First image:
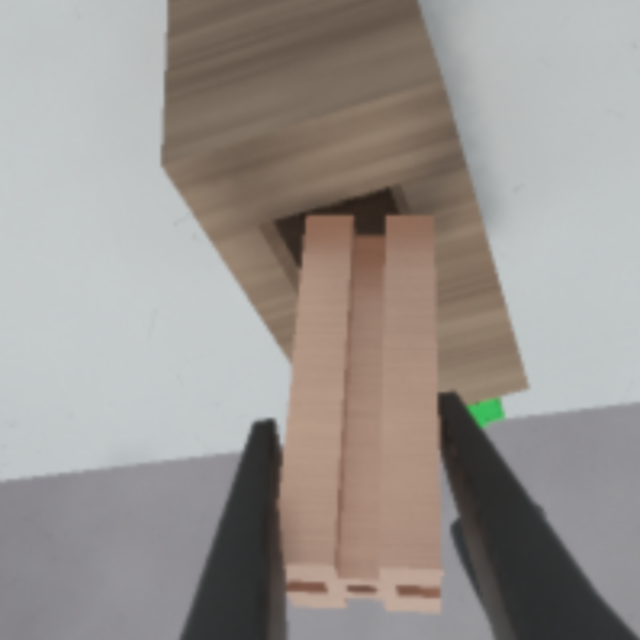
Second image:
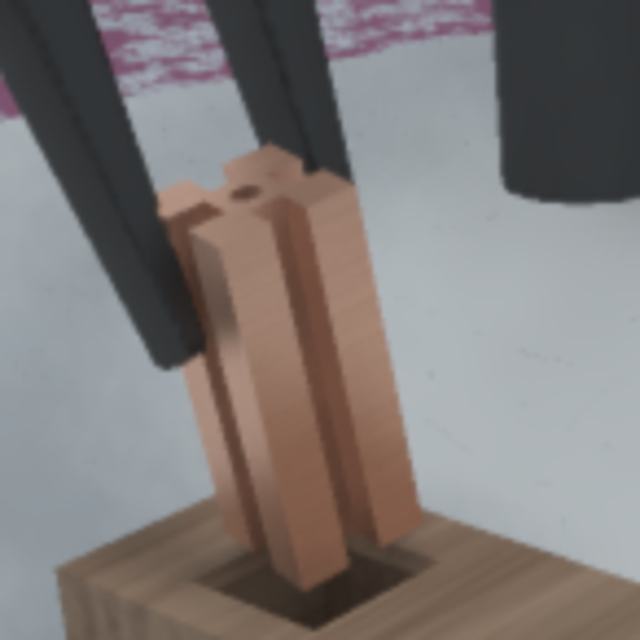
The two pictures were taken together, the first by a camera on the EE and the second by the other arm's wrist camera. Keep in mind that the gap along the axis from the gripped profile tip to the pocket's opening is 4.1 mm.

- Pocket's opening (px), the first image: (348,248)
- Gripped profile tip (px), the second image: (324,528)
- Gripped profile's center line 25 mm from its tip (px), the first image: (368,393)
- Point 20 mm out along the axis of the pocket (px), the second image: (303,436)
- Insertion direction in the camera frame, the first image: [-0.11, -0.69, 0.72]
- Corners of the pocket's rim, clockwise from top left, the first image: (272,229), (391,194), (419,267), (310,297)
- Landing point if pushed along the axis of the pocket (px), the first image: (369,233)
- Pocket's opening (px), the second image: (316,571)
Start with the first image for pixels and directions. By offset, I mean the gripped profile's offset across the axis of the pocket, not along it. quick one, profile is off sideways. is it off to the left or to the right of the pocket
to the right
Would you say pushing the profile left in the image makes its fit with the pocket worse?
No
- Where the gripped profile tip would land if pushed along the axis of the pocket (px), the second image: (326,554)
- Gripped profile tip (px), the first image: (373,251)
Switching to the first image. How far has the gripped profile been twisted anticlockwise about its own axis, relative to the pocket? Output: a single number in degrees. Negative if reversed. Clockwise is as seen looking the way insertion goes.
-12
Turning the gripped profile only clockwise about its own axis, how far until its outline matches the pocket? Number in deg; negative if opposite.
-12
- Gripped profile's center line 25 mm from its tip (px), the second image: (288,375)
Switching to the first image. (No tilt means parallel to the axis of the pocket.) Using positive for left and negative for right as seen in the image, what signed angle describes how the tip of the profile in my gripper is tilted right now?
-10°
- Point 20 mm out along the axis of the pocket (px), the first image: (365,348)
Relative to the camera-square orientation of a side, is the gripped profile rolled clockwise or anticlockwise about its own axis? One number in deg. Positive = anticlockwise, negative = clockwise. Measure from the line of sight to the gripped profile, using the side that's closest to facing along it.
4
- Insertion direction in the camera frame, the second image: [0.03, 0.91, 0.41]
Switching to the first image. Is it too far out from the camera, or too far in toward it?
Too far in toward the camera, 3.1 mm.
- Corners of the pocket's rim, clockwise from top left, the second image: (210,579), (317,525), (421,563), (314,621)
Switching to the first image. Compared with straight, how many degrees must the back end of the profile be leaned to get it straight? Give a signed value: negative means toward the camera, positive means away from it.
-4°
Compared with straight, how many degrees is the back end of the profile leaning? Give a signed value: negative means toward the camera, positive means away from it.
+4°
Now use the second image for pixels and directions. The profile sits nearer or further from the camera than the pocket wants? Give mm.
Further, 4.8 mm.
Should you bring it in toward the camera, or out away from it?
In toward the camera
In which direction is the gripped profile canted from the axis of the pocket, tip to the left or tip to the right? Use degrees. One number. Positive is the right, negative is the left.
7
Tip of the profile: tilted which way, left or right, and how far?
7° to the right
